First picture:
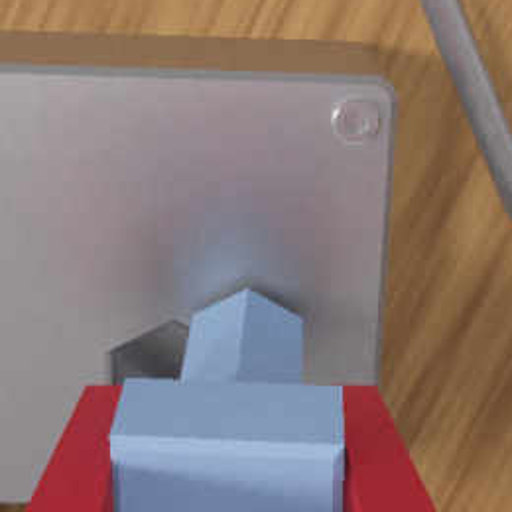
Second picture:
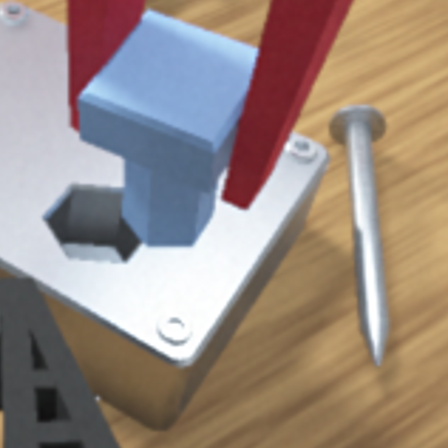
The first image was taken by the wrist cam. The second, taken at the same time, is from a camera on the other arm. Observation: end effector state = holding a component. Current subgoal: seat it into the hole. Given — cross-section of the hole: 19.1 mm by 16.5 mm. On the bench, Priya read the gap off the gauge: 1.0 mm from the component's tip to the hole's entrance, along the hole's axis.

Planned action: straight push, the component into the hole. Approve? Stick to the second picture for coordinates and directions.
Not yet. Tilt the component's rear end 6 degrees right and 4 degrees farther from the camera, pivoting on its tip. Shift the component 12.0 mm left and 3.9 mm closer to the camera. Then guide it straight in.
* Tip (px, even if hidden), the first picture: (247, 342)
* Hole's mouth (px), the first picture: (172, 391)
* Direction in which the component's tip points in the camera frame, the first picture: [0.07, -0.30, 0.95]
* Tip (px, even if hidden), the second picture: (167, 217)
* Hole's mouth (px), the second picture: (98, 222)
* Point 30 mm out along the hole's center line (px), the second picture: (119, 103)
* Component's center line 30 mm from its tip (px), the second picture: (177, 102)
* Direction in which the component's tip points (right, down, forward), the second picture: [0.08, 0.64, 0.76]
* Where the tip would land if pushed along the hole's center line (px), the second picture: (166, 220)
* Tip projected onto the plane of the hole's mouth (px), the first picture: (247, 338)
